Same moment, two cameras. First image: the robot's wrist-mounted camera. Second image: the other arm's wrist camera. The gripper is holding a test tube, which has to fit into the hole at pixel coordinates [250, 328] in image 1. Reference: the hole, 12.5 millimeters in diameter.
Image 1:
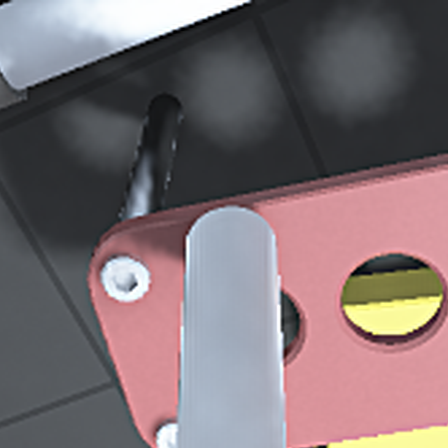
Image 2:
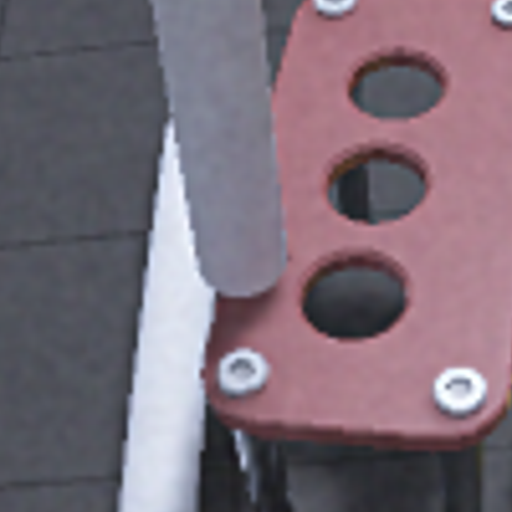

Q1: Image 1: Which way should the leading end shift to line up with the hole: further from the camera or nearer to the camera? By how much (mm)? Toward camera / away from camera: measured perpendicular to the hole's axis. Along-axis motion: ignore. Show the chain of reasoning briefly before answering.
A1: Image 1: leading end at (231, 245), hole at (250, 328)
Image 2: leading end at (243, 265), hole at (353, 294)
Let g be the gap along the axis, d the offset away from image 1's camera, and s the offset to the right in image 1
s ≈ -3.5 mm
In image 1 it looks -9.1 mm out along the axis: 0.53 g + 0.85 d + 0.02 s = -9.1
In image 2 it looks 4.7 mm out along the axis: 0.62 g - 0.43 d + 0.66 s = 4.7
Solving: g = 2.7 mm, d = -12.3 mm
So: 12.3 mm further
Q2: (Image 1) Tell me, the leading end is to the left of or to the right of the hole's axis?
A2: left
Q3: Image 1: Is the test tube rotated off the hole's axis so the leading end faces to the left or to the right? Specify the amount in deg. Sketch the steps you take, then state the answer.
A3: Leading end at (231, 245)
30 mm back along its center line: (231, 393)
If it were straight, that would be at (211, 393)
The difference has a component of 19.7 px to the right
At about 9.96 px/mm, that's 19.7 / 9.96 = 2.0 mm
Its tail end leans asin(2.0 / 30) = 4° that way, so its leading end points to the left
So: 4 degrees left
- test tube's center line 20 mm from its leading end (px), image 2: (225, 138)
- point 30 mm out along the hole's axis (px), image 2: (333, 110)
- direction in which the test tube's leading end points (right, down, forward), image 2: [-0.03, 0.58, 0.81]
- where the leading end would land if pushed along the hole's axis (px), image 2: (246, 280)
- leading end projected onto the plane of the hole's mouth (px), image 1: (232, 233)
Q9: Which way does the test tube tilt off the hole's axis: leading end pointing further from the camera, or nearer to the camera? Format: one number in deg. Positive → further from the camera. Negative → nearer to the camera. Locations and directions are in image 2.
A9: -3
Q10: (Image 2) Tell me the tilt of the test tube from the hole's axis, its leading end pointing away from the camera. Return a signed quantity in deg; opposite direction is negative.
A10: -3
